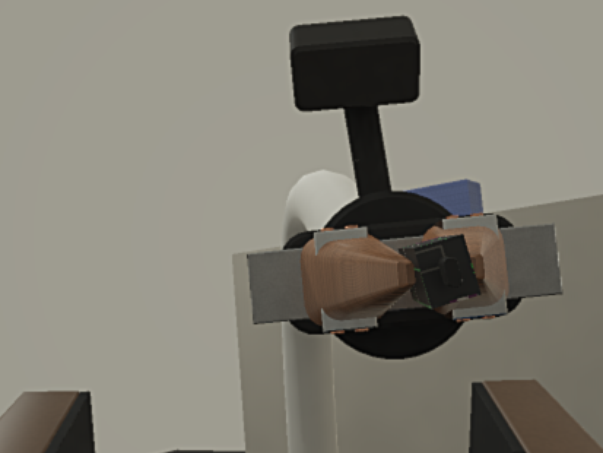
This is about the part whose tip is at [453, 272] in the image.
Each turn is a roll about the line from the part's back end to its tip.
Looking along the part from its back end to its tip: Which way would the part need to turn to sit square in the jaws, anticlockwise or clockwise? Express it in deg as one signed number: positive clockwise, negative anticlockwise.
-11
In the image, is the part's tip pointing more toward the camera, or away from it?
Toward
